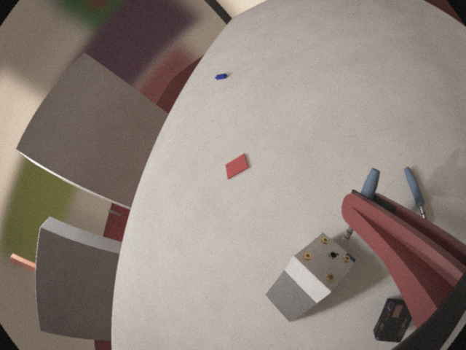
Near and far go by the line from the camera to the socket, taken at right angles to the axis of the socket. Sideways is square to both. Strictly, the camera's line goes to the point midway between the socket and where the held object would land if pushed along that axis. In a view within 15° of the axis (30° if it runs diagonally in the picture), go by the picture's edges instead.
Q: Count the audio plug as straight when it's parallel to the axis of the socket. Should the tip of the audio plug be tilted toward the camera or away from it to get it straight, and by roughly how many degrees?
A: Away from the camera, 4°
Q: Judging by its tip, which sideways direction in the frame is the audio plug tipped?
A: Right
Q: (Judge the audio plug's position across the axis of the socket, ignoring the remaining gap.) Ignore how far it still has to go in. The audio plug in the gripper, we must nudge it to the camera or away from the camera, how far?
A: To the camera, 3 mm.
